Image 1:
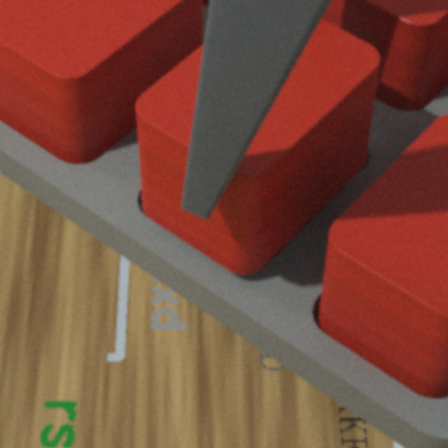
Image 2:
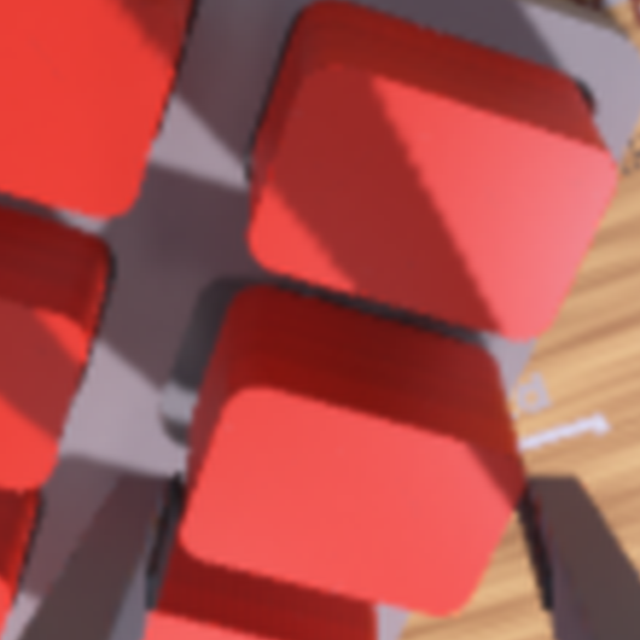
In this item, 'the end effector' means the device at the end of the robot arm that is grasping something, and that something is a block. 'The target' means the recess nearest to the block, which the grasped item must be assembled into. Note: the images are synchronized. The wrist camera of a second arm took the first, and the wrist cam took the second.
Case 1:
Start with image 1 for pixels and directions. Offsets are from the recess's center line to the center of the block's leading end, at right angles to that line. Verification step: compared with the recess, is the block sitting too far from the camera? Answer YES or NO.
NO
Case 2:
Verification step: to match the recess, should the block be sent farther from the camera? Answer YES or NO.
YES
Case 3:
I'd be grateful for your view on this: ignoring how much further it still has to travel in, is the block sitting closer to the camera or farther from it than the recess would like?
closer
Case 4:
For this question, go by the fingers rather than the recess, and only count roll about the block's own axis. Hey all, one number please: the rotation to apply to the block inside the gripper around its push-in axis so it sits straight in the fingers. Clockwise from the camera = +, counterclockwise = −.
-19°
